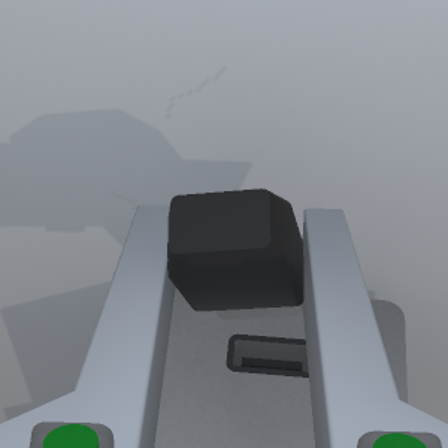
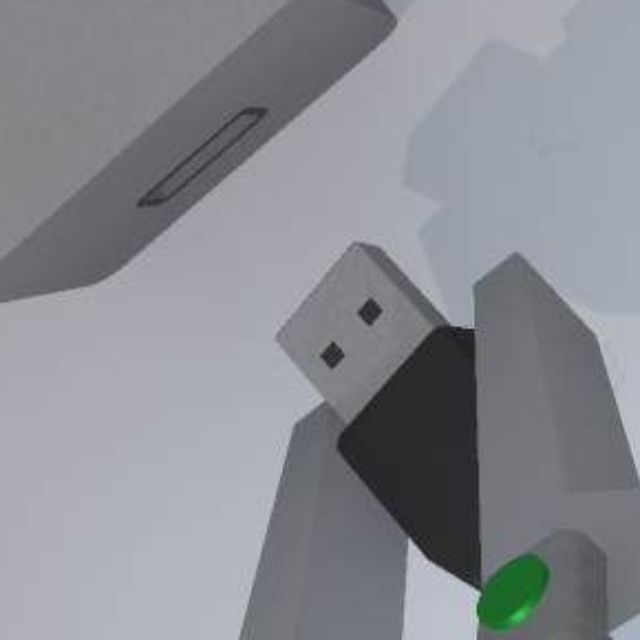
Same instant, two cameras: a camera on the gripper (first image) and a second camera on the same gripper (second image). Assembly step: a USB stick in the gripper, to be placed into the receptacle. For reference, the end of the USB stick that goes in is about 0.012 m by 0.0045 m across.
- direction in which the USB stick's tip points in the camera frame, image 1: [0.20, 0.36, 0.91]
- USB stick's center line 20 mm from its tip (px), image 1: (237, 255)
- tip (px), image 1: (261, 303)
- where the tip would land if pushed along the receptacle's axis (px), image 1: (258, 362)
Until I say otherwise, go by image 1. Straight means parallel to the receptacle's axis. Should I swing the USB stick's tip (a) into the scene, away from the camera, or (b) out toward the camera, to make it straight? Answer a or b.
b
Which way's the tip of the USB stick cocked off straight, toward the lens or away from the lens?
Away
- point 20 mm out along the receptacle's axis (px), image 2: (333, 331)
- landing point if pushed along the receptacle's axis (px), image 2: (213, 142)
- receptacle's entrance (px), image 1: (272, 355)
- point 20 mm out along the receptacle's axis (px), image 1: (278, 283)
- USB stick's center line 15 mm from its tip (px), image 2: (429, 410)
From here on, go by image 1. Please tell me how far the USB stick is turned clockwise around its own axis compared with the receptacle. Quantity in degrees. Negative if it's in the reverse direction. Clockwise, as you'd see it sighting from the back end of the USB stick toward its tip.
-4
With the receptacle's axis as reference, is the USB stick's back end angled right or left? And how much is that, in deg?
left, 9°
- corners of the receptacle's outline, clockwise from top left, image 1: (235, 339), (312, 345), (311, 372), (232, 365)
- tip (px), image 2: (325, 291)
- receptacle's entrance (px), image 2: (202, 157)
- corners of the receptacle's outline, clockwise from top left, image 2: (144, 199), (241, 114), (260, 115), (165, 198)
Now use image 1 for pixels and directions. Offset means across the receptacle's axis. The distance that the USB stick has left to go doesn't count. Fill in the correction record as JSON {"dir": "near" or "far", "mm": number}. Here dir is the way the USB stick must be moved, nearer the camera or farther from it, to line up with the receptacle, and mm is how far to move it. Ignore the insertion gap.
{"dir": "far", "mm": 2}
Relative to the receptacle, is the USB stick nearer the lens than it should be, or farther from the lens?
Nearer
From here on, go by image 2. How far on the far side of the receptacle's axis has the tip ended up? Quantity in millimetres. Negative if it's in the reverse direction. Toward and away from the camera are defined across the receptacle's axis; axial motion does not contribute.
-2
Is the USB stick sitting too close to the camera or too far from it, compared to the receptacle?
Too close
